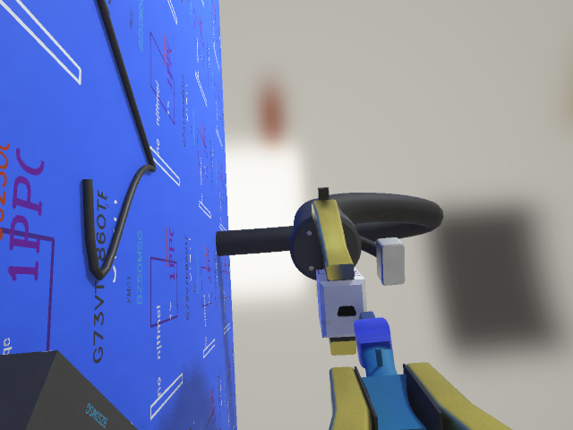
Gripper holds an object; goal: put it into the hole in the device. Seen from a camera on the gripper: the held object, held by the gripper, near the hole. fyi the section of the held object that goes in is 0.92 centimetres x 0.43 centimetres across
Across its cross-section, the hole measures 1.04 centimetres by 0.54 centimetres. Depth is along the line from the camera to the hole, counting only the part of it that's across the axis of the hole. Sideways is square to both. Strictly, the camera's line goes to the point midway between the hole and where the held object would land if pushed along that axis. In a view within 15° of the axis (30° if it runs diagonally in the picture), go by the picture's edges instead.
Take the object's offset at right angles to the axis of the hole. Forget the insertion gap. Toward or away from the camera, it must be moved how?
Toward the camera
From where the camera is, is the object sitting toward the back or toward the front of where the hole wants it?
back
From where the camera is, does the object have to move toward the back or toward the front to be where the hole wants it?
front
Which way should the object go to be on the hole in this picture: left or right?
left
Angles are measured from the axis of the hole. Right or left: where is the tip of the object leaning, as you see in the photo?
right
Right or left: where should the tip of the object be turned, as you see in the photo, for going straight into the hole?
left
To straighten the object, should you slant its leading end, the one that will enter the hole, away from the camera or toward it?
away
